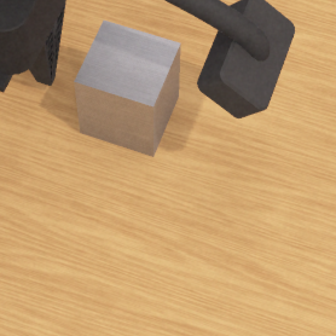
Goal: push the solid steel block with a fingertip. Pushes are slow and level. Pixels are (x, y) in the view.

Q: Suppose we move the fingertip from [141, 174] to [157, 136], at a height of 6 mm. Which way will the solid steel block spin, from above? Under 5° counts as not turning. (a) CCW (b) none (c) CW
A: a

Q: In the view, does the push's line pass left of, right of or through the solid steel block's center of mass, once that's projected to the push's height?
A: Right of it

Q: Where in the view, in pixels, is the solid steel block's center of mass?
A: [128, 89]
